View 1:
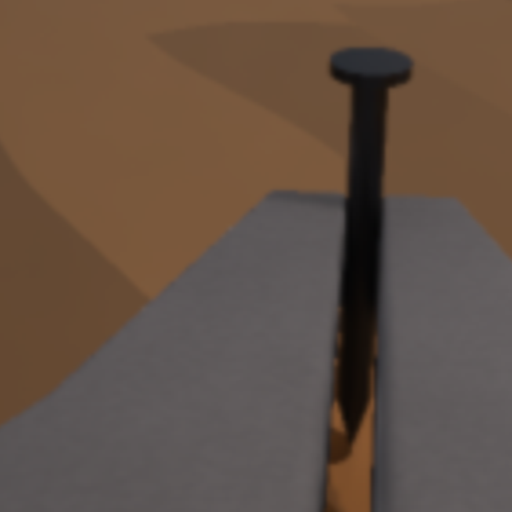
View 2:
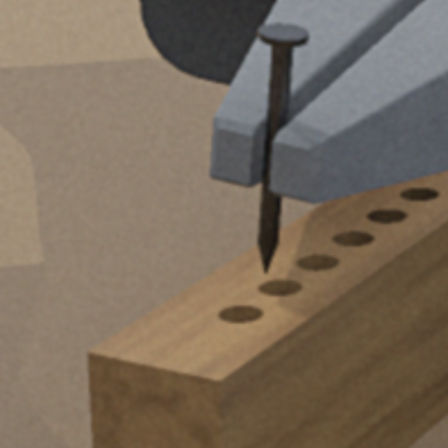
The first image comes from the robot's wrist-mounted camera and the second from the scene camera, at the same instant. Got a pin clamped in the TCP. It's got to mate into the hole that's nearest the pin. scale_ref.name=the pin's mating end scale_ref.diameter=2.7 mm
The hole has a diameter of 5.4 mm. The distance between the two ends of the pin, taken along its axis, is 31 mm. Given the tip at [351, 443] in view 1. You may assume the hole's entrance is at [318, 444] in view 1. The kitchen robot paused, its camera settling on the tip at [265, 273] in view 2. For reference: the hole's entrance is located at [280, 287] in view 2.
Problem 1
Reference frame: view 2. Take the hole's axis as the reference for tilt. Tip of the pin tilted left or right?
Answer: Left
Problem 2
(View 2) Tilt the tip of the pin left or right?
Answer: Right
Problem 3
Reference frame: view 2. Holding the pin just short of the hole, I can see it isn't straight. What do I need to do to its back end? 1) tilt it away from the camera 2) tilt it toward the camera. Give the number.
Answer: 1
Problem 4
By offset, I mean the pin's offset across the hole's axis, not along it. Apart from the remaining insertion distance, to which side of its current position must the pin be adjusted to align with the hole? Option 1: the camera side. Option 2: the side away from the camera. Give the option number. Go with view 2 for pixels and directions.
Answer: 1
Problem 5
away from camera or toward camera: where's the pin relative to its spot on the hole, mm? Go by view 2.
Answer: away from camera, 2.1 mm
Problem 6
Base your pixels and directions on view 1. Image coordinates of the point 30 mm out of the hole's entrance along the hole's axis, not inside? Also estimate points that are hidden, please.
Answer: [379, 84]
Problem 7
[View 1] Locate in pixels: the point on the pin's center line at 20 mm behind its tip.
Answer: [363, 205]
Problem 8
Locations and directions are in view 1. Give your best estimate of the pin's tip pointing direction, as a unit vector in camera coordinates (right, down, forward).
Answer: [-0.07, 0.96, 0.29]
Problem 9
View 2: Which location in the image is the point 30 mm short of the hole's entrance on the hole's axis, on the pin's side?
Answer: [273, 50]
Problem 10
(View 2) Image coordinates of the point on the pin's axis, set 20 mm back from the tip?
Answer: [277, 119]
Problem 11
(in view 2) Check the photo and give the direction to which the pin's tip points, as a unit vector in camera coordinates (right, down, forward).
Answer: [-0.10, 0.94, 0.33]
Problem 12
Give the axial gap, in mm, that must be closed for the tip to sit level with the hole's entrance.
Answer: 1.1 mm
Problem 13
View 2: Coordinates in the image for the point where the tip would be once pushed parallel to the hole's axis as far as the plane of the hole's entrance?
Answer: [266, 281]
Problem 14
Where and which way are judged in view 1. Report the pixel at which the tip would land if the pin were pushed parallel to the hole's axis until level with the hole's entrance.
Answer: [349, 456]
